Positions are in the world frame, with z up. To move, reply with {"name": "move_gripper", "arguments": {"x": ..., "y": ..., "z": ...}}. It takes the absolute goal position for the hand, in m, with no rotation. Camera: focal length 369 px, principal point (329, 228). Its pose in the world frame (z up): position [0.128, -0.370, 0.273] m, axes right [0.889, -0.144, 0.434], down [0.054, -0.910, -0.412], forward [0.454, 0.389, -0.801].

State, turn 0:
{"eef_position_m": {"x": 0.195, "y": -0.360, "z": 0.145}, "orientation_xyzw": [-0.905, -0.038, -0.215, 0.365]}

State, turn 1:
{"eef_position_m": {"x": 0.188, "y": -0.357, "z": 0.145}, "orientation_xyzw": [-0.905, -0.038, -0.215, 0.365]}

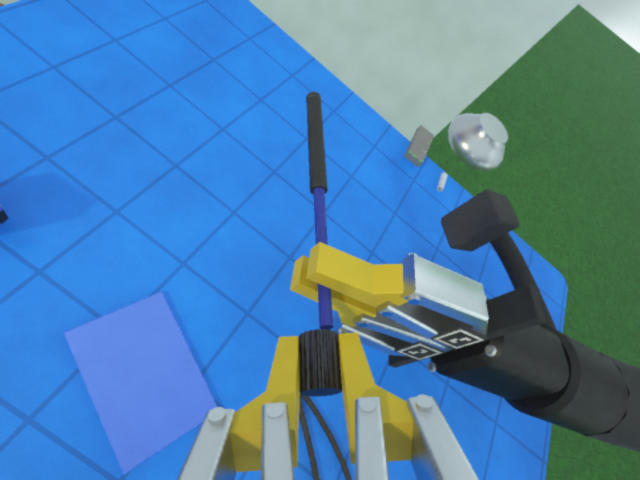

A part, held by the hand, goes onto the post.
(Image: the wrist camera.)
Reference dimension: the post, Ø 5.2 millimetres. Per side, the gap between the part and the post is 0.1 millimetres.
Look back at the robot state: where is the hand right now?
{"x": 0.188, "y": -0.357, "z": 0.145}
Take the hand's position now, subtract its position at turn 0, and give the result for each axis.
{"x": -0.007, "y": 0.003, "z": 0.000}
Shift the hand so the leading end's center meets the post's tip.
{"name": "move_gripper", "arguments": {"x": 0.191, "y": -0.354, "z": 0.146}}
